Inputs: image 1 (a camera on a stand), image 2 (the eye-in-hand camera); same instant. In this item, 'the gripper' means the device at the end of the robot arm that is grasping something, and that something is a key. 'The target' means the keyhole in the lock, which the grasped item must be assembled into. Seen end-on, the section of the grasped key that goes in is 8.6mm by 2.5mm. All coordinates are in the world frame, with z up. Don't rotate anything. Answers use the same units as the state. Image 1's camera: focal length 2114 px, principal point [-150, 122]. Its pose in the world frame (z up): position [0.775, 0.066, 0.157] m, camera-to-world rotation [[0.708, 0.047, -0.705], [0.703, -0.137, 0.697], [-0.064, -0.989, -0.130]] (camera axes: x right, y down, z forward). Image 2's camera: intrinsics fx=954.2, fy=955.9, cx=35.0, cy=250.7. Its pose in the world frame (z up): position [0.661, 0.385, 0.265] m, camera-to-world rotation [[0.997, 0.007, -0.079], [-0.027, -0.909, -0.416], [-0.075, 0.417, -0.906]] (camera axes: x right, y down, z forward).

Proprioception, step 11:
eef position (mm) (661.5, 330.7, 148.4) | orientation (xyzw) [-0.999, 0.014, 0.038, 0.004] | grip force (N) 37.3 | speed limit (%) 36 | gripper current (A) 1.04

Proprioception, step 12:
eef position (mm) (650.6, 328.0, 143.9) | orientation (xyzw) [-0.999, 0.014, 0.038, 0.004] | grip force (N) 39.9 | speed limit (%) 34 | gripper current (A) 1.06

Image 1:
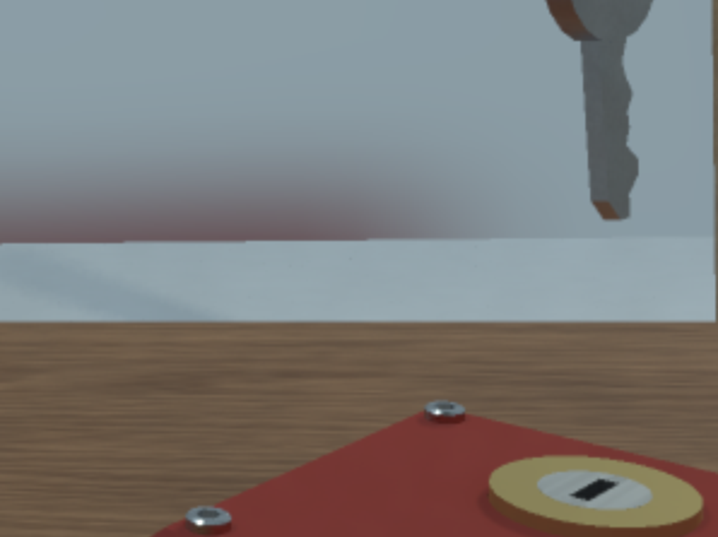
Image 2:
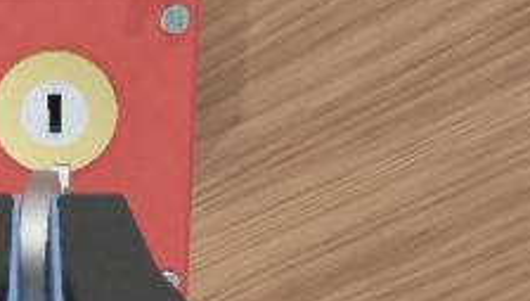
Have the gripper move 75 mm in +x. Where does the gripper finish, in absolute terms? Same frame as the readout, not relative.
(725.6, 328.0, 143.9)
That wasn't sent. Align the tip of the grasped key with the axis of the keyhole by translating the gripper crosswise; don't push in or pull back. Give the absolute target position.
(649.5, 328.4, 144.0)
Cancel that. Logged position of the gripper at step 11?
(661.5, 330.7, 148.4)
